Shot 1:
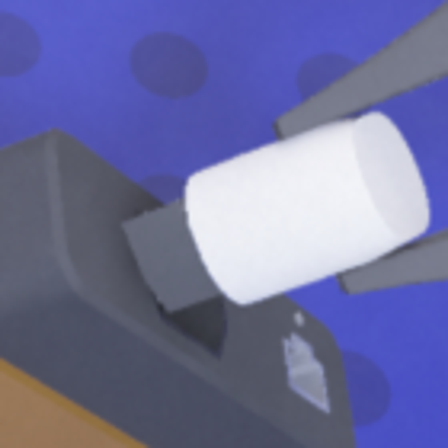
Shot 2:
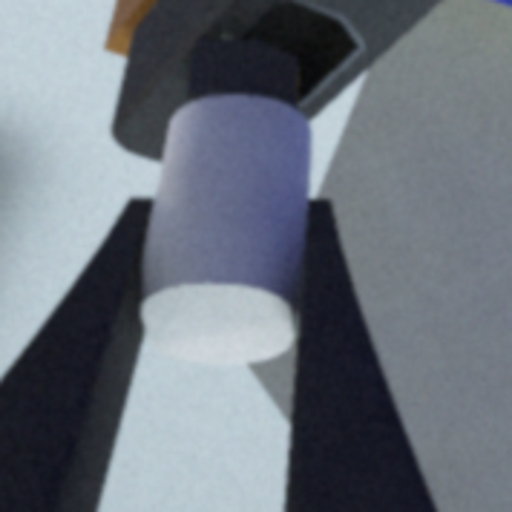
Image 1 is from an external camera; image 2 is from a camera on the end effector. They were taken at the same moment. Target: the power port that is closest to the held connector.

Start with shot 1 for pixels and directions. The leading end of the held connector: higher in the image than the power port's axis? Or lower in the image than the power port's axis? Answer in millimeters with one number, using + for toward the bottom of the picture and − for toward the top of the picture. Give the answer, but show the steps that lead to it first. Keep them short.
Leading end at (169, 256), power port at (184, 290)
Gap along the axis ≈ 1.6 mm
Pushed straight in, it lands at (159, 259)
Its miss has a component of 36.5 px toward the top of the picture
Scale that way ≈ 6.64 px/mm
Offset = 36.5 / 6.64 = 5.5 mm
Final answer: -5.5

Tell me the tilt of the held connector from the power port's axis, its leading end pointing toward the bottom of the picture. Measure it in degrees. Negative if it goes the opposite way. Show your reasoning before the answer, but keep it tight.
Leading end at (169, 256)
30 mm back along its center line: (358, 187)
If it were straight, that would be at (361, 193)
The difference has a component of 6.6 px toward the top of the picture
At about 7.07 px/mm, that's 6.6 / 7.07 = 0.9 mm
Its rear end leans asin(0.9 / 30) = 2° that way, so its leading end points toward the bottom of the picture
Final answer: 2

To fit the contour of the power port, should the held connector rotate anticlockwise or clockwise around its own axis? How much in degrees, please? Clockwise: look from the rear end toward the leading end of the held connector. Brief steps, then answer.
Across its leading end, its midline runs from (150, 211) to (187, 302)
Matched to the power port, that would run from (162, 214) to (175, 300)
So it's rolled about 32° anticlockwise
Final answer: clockwise, 32°

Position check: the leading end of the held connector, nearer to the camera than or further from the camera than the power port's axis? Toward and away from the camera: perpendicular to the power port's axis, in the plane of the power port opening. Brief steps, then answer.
Shot 1: leading end at (169, 256), power port at (184, 290)
Shot 2: leading end at (250, 87), power port at (288, 59)
Let g be the gap along the axis, d the offset away from shot 1's camera, and s the offset downward in shot 1
s ≈ -5.5 mm
In shot 1 it looks -0.6 mm out along the axis: 0.92 g + 0.38 d = -0.6
In shot 2 it looks 4.4 mm out along the axis: 0.8 g - 0.6 d + 0.01 s = 4.4
Solving: g = 1.6 mm, d = -5.3 mm
Final answer: nearer
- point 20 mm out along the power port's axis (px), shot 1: (309, 250)
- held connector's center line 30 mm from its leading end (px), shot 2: (224, 286)
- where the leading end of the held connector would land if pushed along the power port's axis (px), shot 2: (251, 79)
